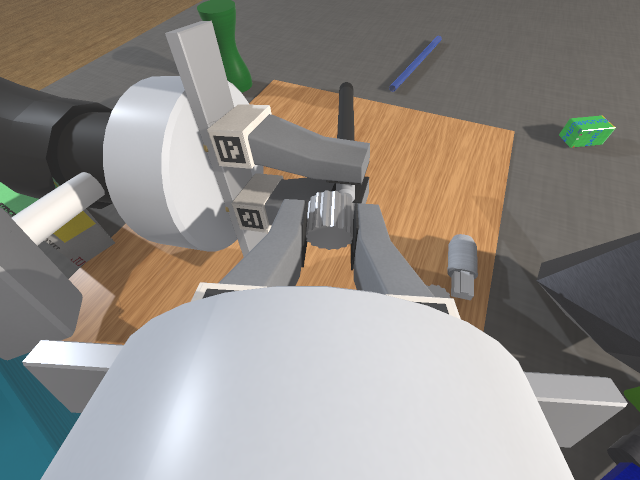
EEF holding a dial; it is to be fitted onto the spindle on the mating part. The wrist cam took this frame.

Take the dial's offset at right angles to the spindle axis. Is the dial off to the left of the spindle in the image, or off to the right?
It's off to the left.
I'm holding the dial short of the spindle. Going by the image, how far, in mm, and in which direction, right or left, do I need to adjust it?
5.8 mm, right
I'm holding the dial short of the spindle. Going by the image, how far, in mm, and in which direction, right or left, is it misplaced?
5.8 mm, left
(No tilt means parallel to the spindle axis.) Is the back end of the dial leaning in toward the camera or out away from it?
away
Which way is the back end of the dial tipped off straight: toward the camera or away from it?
The back end is tipped away from the camera.
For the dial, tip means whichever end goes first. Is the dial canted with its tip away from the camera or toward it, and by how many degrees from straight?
Tip toward the camera, 15°
